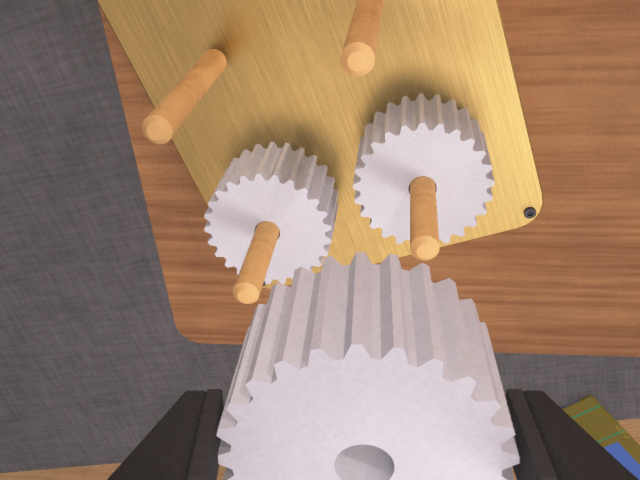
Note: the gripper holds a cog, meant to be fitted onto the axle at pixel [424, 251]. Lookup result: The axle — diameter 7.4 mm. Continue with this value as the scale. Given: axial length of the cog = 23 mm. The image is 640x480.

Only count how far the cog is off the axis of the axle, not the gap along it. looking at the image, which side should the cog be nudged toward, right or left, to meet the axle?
right
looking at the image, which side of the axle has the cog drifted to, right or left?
left
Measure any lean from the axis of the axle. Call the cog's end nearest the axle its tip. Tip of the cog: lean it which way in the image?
Right
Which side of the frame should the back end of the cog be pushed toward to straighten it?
Left
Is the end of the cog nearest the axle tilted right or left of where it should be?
left
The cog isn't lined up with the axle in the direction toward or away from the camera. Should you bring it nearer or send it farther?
Farther
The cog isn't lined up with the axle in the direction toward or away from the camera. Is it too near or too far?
Too near
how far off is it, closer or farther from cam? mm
closer, 14.6 mm
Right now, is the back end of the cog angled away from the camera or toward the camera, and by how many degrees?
Toward the camera, 5 degrees
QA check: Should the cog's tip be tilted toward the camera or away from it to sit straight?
The tip should be tilted 5° toward the camera.
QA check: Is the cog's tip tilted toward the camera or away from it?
The tip is tilted 5° away from the camera.
